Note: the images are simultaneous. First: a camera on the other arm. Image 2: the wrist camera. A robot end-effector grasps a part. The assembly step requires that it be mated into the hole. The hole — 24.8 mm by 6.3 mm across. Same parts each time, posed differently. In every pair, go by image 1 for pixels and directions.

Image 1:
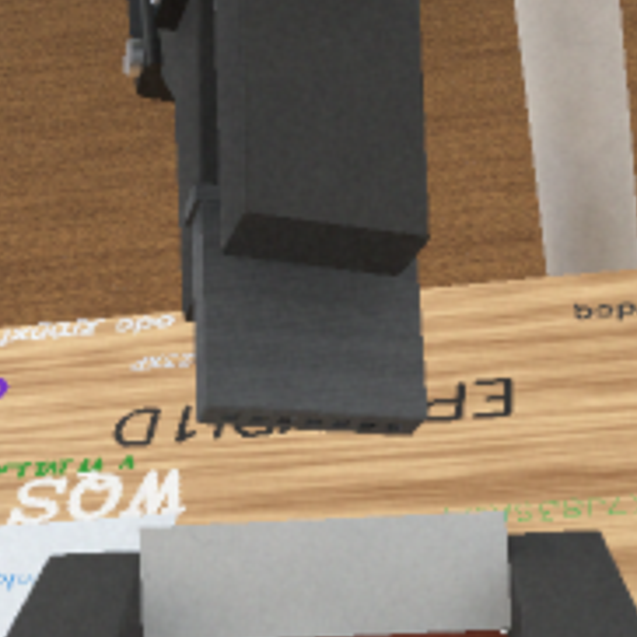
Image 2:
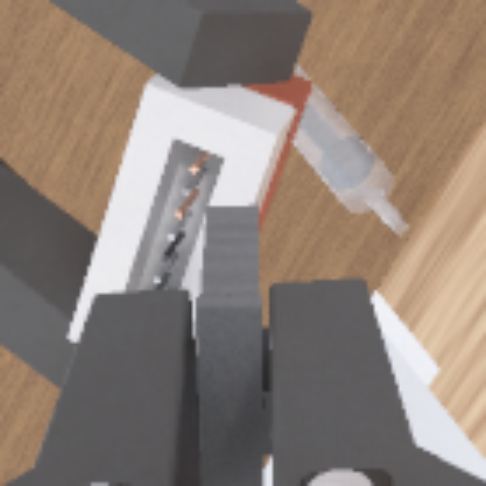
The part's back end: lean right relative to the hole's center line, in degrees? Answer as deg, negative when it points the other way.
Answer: 0
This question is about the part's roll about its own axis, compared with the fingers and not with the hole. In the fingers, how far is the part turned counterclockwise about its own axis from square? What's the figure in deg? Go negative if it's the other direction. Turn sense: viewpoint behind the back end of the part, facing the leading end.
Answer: -3
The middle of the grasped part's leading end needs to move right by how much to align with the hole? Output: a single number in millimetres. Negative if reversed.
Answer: 1
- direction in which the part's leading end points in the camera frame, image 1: [0.06, 0.96, -0.27]

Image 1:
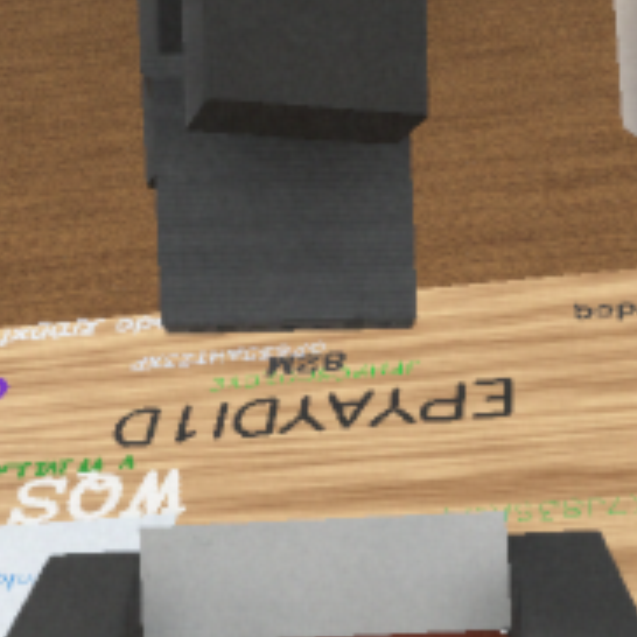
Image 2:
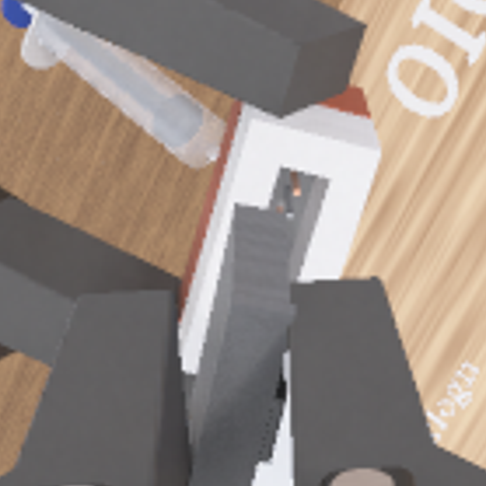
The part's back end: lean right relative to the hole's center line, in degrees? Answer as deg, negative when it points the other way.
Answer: 0
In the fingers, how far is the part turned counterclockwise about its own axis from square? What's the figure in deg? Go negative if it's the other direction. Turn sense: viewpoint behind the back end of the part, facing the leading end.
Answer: -16
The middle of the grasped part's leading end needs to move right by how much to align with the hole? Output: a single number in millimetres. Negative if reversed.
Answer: 3
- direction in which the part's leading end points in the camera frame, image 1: [0.04, 1.00, -0.01]

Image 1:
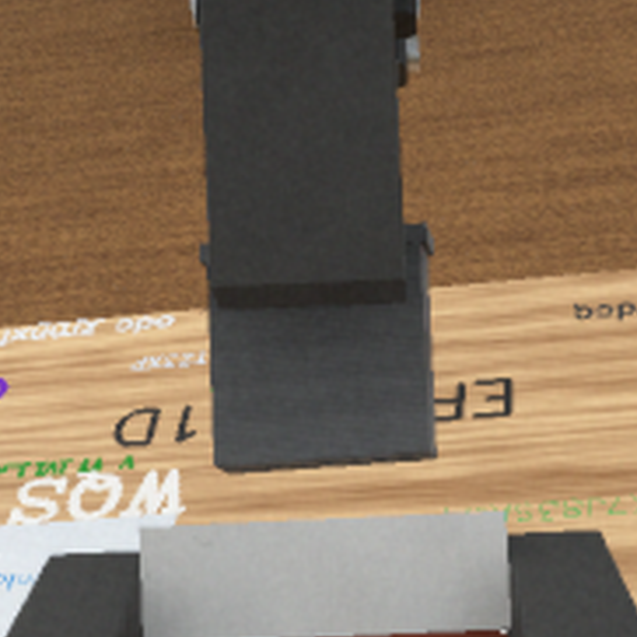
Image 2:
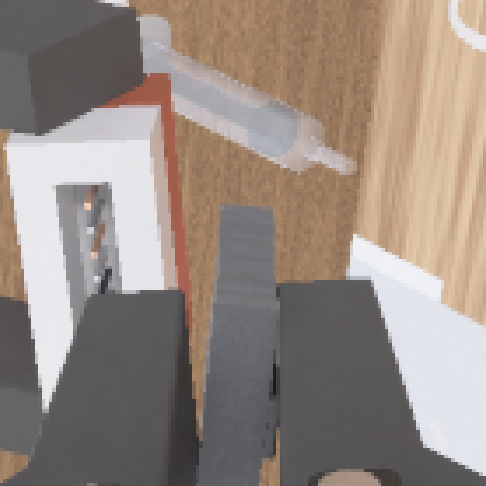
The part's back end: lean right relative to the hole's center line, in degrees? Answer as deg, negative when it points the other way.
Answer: 0
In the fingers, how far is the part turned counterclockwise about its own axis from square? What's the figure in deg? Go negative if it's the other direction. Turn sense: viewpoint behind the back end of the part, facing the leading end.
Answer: -9
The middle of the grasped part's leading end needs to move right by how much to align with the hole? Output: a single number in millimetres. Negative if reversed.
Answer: 0
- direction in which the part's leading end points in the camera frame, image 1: [0.05, 0.99, -0.09]

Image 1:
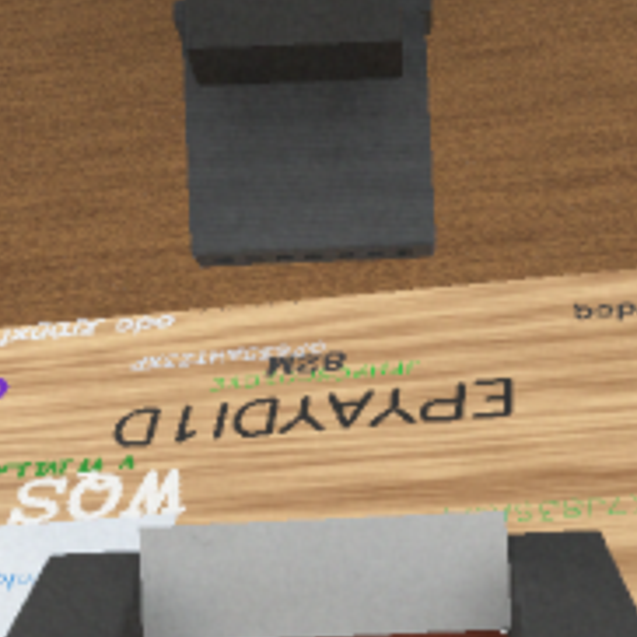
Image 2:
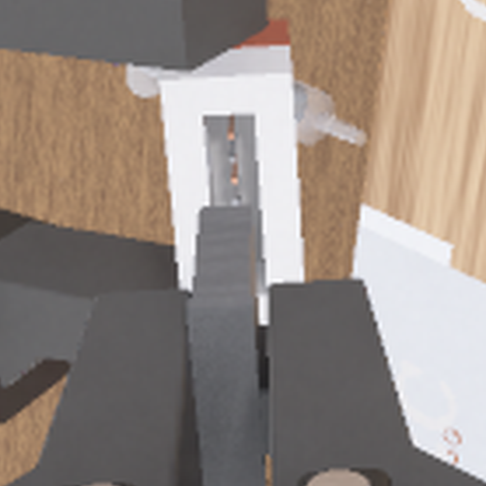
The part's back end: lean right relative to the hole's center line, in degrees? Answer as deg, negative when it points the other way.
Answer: 0
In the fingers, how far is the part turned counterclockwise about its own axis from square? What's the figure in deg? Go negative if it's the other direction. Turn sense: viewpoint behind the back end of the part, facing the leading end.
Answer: 0
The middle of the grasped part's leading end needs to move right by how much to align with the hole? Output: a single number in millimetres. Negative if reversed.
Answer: 0
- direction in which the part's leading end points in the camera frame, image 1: [0.05, 1.00, -0.05]

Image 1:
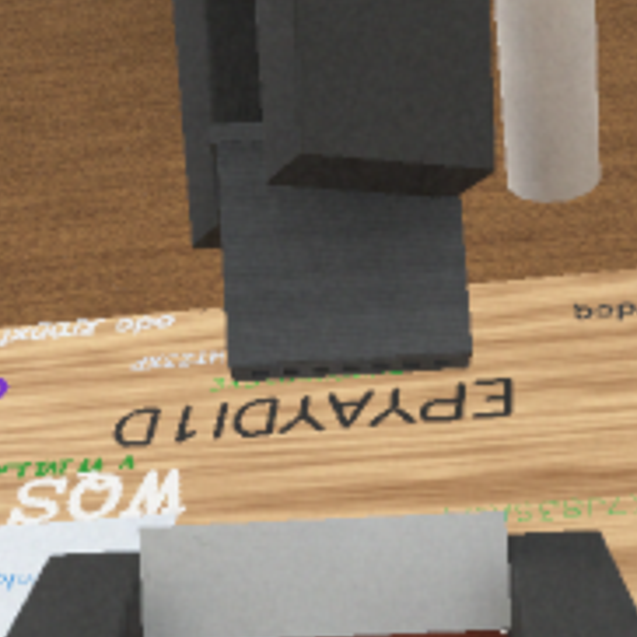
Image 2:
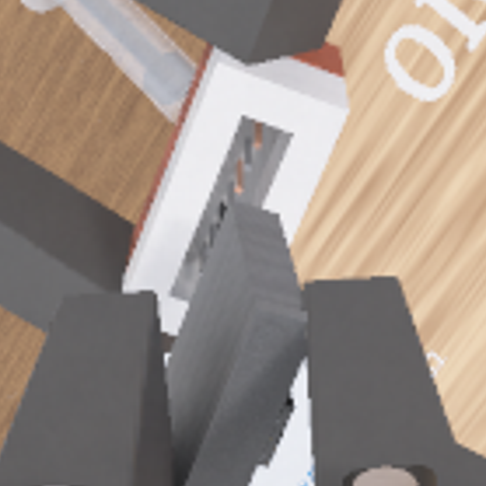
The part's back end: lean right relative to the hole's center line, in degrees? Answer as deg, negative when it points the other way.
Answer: -1
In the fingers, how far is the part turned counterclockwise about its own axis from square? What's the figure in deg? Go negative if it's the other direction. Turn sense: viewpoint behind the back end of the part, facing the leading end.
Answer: -24
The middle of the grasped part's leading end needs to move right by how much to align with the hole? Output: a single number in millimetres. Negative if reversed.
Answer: -3
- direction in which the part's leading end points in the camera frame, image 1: [0.07, 0.98, -0.17]
